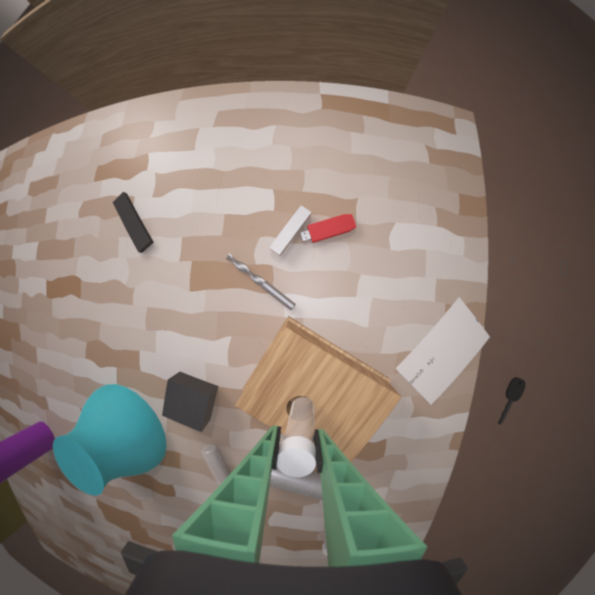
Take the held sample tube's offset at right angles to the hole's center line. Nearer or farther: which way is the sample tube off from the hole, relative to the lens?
Nearer

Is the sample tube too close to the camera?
Yes.

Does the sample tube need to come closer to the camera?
No.

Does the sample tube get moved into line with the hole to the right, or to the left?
left

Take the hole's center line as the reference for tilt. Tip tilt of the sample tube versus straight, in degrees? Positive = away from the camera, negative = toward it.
-3.5°

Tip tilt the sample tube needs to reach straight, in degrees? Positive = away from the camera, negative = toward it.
+3.5°

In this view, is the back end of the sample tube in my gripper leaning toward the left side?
Yes

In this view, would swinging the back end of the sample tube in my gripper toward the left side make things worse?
Yes
